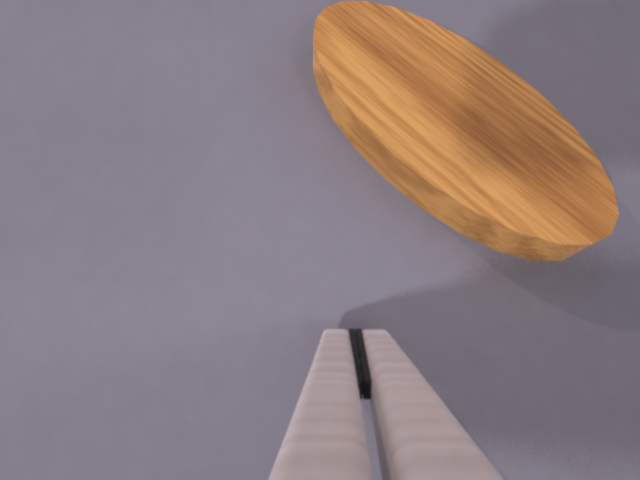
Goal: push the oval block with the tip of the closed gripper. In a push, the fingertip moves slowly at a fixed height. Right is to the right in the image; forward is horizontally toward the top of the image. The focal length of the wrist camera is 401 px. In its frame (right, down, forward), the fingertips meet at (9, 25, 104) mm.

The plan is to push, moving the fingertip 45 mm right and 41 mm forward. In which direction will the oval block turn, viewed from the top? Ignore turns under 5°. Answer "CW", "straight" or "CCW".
CCW
